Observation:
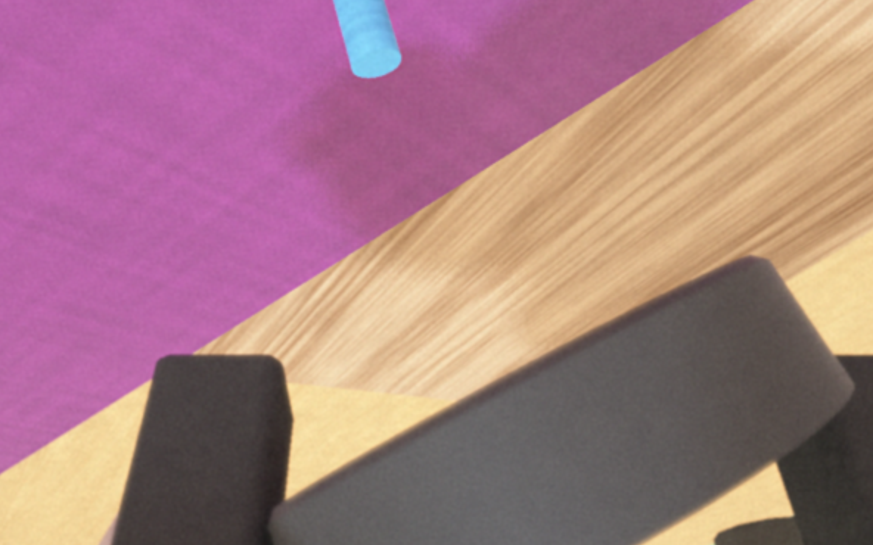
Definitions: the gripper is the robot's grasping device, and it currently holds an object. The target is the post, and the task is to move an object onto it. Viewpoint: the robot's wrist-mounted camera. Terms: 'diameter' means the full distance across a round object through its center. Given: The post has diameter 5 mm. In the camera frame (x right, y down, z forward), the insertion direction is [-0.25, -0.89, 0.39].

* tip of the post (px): [376, 63]
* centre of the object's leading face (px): [514, 385]
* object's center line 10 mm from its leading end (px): [577, 504]
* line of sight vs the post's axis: 59°
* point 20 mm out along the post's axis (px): [431, 252]
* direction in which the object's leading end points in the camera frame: [-0.45, -0.84, 0.31]
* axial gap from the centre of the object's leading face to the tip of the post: 33.0 mm
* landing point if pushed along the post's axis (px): [410, 50]
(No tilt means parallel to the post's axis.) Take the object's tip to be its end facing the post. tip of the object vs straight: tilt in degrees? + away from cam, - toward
-4°
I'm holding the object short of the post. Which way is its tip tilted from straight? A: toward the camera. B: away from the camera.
A
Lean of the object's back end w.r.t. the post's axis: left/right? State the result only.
right
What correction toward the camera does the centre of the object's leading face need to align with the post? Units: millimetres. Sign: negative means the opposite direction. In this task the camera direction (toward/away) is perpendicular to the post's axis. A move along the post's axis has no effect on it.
-0.4
